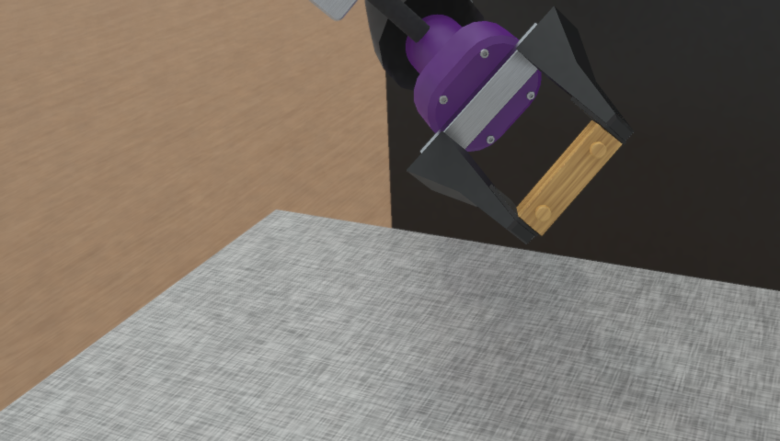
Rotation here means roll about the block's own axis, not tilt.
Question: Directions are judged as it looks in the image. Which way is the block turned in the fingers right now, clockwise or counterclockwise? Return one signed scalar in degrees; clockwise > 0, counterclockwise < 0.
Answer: -3
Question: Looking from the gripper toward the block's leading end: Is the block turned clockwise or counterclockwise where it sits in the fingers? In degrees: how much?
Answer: clockwise, 3°
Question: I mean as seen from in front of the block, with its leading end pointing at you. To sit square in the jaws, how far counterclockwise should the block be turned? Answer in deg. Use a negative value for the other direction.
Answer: -3
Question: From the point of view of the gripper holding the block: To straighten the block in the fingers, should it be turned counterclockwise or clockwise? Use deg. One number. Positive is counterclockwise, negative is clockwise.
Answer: 3
